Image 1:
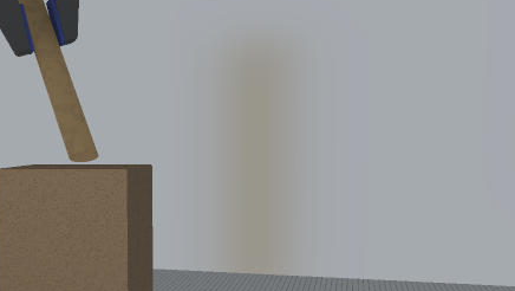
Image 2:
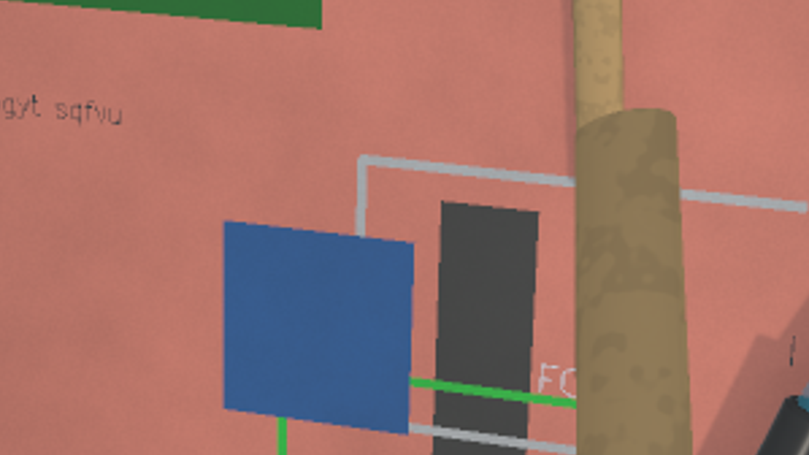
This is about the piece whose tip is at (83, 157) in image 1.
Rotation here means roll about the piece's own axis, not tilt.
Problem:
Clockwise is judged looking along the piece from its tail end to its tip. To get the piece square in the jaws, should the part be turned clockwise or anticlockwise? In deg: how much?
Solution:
clockwise, 21.0°

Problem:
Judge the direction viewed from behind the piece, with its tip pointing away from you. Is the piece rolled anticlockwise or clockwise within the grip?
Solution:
anticlockwise

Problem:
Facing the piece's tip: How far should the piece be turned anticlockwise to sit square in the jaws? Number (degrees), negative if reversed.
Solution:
21.0
